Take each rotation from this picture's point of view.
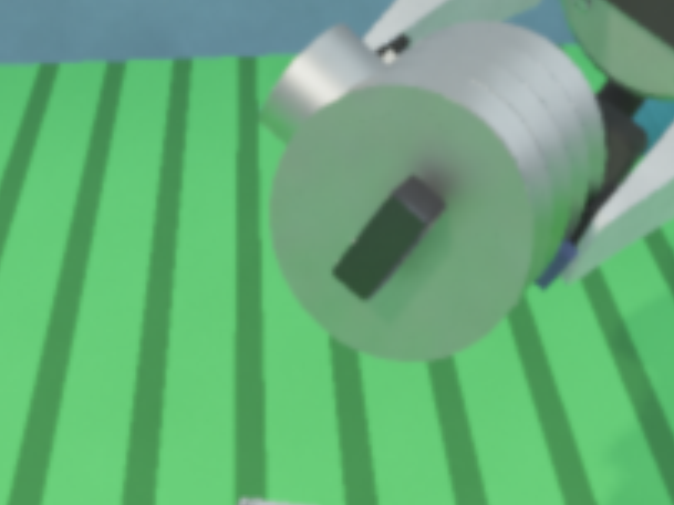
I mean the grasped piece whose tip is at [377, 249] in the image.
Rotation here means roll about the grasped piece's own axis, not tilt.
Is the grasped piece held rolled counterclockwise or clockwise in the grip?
clockwise
